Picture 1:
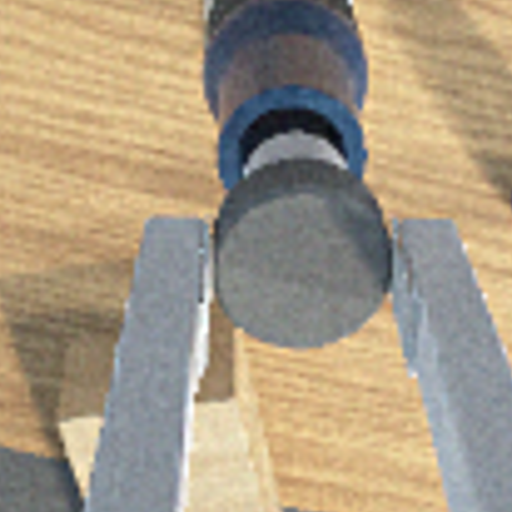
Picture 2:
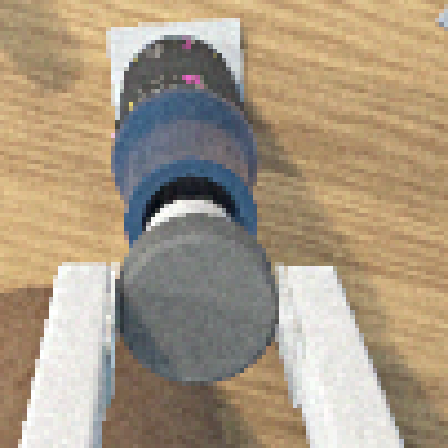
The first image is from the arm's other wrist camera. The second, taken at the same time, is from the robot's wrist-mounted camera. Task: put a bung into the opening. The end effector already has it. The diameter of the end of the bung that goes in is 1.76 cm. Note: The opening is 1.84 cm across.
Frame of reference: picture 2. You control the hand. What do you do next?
It's lined up and straight, so guide it straight in.
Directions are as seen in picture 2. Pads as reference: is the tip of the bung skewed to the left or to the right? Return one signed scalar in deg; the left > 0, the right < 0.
0
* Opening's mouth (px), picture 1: [291, 158]
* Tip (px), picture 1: [295, 181]
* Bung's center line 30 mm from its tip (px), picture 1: [301, 264]
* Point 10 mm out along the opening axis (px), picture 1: [293, 180]
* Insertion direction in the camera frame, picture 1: [0.02, -0.27, 0.96]
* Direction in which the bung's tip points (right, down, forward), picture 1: [0.02, -0.27, 0.96]
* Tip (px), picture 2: [191, 243]
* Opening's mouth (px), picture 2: [191, 223]
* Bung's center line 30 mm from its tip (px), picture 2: [198, 307]
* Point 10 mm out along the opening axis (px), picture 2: [193, 240]
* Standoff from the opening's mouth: 10.9 mm
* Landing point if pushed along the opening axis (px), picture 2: [189, 224]
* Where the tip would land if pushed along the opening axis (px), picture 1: [293, 157]
